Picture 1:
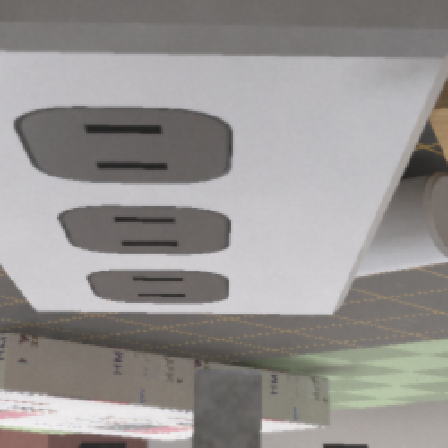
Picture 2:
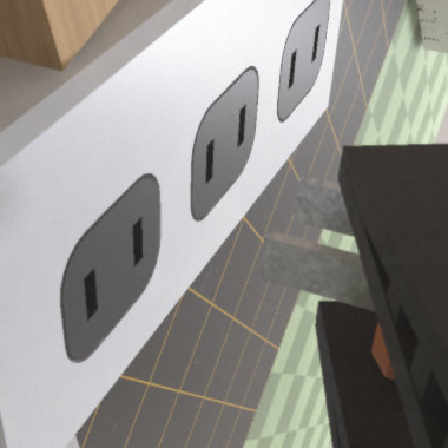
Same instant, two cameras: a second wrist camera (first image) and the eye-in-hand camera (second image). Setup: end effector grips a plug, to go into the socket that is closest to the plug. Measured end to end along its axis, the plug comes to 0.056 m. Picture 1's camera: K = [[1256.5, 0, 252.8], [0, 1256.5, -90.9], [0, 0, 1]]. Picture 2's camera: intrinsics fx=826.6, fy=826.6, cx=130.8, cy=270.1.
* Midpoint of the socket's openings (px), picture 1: (127, 148)
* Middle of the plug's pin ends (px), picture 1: (228, 375)
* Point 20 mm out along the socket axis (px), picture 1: (116, 355)
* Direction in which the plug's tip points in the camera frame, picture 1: [0.02, -0.91, 0.41]
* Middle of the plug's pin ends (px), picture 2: (281, 225)
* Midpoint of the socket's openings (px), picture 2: (115, 267)
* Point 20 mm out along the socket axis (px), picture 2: (249, 314)
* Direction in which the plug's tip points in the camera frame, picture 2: [-0.90, -0.27, 0.35]
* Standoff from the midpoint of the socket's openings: 20.9 mm
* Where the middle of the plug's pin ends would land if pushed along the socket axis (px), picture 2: (134, 181)
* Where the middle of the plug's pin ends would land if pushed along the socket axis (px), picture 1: (231, 166)
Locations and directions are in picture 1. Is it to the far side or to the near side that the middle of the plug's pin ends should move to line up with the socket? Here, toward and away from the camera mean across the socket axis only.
Near side
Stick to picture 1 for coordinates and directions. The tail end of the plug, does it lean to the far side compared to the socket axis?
Yes
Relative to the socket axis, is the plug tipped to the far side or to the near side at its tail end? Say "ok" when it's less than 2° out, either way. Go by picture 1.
Far side
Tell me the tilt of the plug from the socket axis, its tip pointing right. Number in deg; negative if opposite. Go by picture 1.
0
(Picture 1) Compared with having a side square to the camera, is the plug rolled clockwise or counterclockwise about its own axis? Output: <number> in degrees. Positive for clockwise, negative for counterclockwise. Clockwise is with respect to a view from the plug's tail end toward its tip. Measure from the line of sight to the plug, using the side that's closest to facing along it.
0
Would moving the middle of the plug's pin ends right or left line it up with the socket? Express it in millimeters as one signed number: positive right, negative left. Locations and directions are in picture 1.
-10.8
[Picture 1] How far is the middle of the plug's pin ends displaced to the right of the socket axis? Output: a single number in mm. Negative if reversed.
10.8
